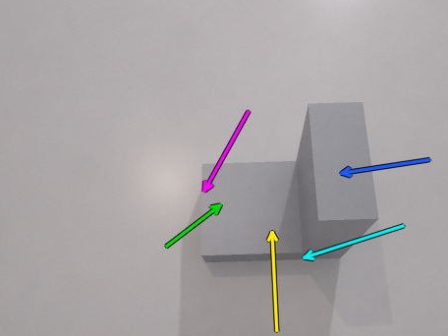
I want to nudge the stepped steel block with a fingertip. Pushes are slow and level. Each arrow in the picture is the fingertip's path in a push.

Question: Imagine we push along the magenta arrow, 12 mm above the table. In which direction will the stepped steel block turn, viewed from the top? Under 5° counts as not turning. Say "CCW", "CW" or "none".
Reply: CCW
